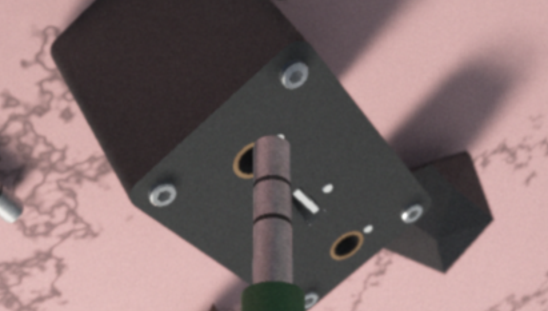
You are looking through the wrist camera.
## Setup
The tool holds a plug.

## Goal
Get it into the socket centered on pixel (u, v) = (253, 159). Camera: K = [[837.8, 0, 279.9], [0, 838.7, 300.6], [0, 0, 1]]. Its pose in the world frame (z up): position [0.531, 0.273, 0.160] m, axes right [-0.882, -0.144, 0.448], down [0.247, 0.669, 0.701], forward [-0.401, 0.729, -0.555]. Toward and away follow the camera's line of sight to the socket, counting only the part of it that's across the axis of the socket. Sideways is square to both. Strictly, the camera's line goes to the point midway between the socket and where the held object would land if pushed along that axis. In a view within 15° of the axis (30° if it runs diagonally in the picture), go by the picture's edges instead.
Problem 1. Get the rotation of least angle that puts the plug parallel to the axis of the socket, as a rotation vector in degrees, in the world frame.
[16, -23, 0]

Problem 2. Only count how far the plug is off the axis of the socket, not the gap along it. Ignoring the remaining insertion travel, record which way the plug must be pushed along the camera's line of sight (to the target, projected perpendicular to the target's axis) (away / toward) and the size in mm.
Away, 11.5 mm

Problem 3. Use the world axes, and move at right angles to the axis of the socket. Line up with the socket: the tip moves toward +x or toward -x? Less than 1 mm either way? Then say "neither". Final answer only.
-x

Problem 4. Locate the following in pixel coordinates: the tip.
(271, 142)

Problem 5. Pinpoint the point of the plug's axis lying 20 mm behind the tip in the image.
(272, 241)

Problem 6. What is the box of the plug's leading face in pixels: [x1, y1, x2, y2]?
[259, 134, 284, 150]

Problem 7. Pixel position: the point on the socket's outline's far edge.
(261, 169)

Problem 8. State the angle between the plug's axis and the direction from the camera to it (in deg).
52.2

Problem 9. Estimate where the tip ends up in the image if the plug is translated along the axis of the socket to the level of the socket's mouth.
(247, 110)

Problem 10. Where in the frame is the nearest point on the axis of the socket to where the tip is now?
(276, 192)
